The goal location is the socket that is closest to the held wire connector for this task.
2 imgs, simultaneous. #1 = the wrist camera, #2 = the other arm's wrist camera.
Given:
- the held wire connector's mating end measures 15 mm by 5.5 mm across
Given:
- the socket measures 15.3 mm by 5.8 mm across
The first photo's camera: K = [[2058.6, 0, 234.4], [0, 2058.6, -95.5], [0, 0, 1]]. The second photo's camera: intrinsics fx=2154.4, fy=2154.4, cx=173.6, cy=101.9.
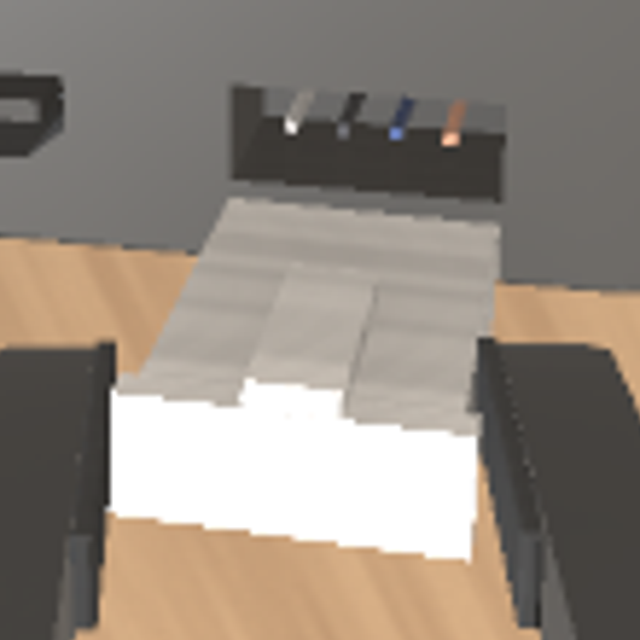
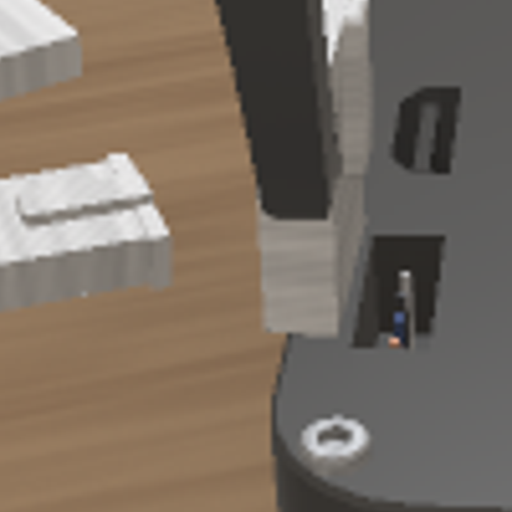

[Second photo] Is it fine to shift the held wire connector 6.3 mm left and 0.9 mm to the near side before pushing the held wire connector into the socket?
No. That move goes the wrong way. Move the held wire connector 6.3 mm right and 0.9 mm to the near side. Then push it straight in.
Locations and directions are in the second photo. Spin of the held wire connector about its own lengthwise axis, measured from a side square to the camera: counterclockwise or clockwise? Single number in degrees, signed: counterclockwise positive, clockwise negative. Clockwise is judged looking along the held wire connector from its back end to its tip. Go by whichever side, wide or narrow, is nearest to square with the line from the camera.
-10
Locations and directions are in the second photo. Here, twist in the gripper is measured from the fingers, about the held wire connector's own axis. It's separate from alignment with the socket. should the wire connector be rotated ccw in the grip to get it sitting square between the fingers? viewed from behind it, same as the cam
yes
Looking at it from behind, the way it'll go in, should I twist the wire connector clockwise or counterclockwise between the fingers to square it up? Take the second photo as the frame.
counterclockwise
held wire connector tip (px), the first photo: (361, 255)
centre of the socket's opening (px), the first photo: (365, 143)
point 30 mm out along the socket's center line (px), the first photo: (252, 427)
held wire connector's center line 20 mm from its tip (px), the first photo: (303, 432)
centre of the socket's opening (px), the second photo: (399, 290)
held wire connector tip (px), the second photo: (316, 278)
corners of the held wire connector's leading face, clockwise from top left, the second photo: (296, 222), (365, 226), (338, 339), (264, 334)
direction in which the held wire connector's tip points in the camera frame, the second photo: [0.07, 0.86, 0.51]
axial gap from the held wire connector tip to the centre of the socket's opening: 0.9 mm
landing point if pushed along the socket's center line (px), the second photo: (317, 288)
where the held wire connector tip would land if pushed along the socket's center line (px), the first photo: (364, 248)
